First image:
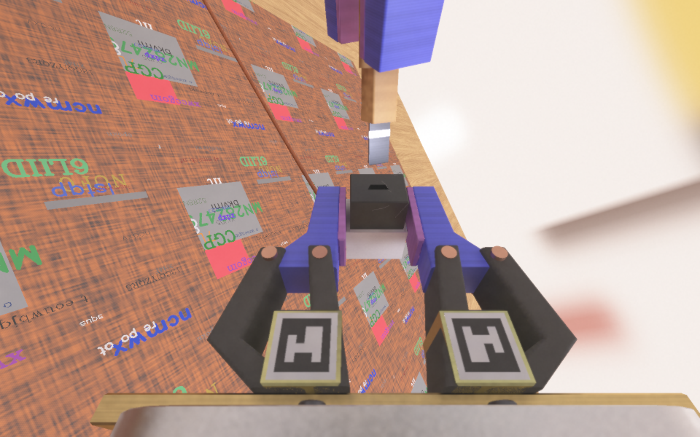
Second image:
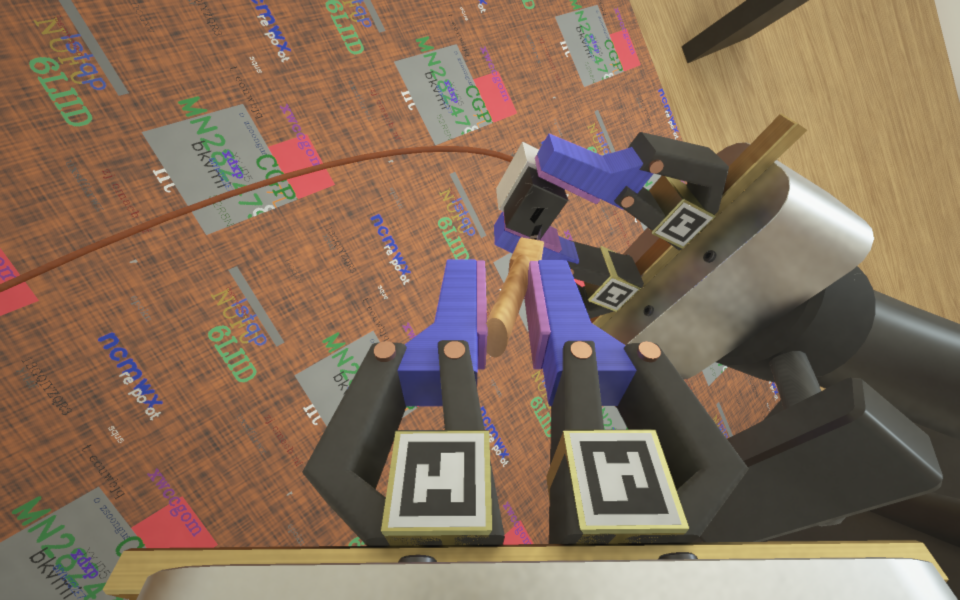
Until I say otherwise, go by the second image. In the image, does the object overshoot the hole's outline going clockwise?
No.
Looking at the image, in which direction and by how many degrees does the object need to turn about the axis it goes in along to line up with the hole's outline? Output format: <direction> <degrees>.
clockwise 24.8
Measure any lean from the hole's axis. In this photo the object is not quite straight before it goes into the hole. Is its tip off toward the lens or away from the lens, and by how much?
Away from the lens, 13.0°
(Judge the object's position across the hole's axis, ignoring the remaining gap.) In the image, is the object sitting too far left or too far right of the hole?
Left
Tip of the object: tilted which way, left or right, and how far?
15.2° to the right
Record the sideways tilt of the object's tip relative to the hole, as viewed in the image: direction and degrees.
Right, 15.2°
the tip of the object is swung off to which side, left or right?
right
